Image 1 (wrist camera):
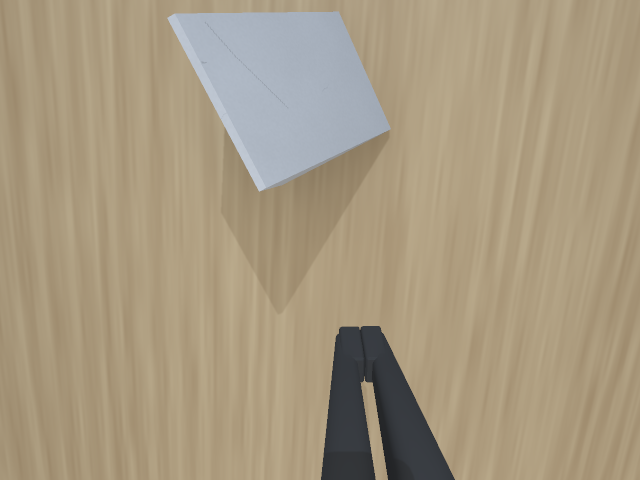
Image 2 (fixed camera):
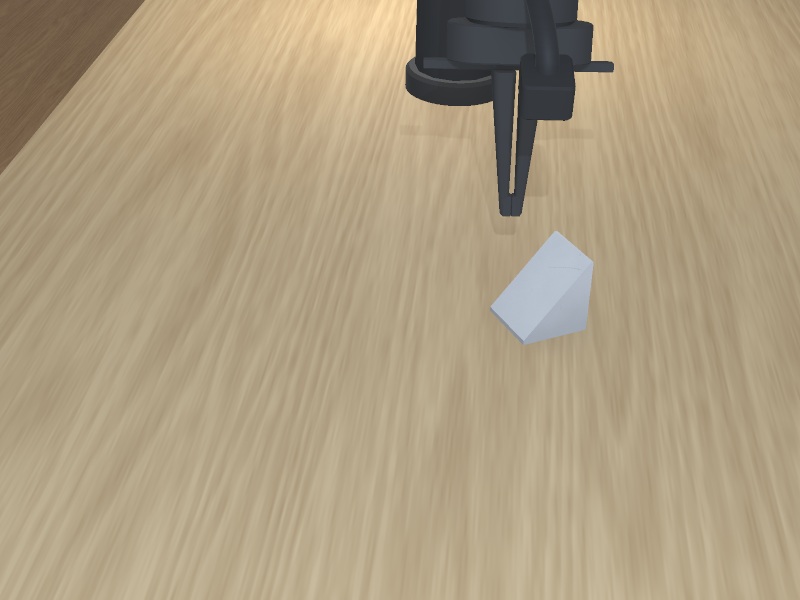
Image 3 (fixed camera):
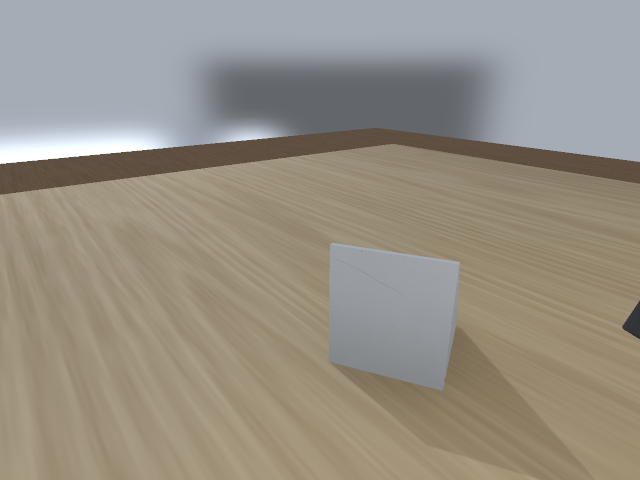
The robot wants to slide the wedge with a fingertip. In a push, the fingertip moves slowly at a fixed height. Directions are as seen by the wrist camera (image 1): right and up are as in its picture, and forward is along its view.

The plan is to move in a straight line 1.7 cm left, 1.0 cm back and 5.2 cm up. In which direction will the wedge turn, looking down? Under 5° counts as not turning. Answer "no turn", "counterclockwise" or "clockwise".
no turn
